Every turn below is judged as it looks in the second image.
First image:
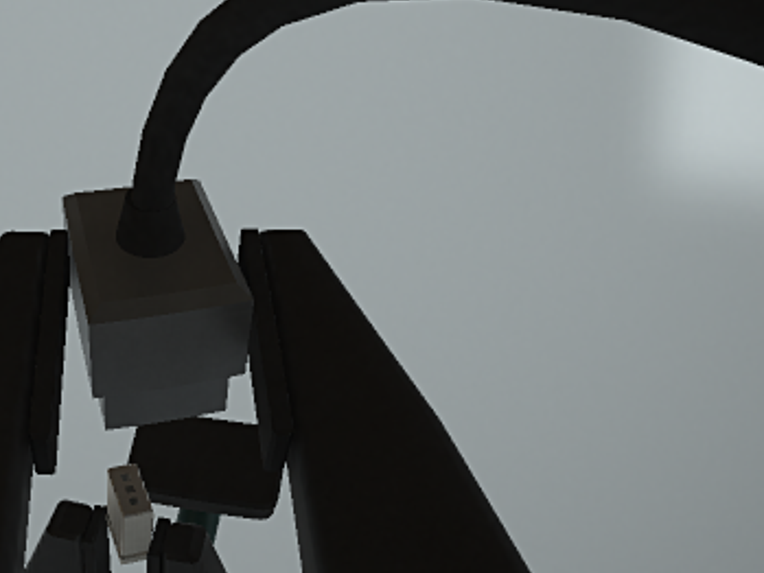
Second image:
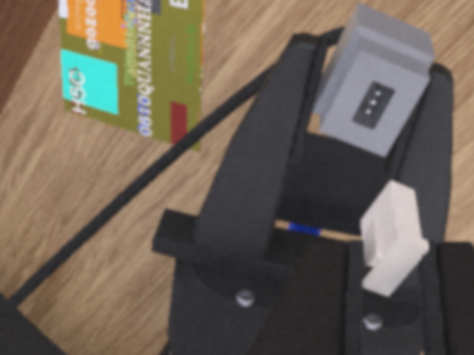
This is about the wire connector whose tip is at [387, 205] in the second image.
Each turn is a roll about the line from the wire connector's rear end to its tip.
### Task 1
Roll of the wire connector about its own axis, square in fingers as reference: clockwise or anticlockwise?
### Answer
clockwise
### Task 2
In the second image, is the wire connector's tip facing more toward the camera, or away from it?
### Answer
away
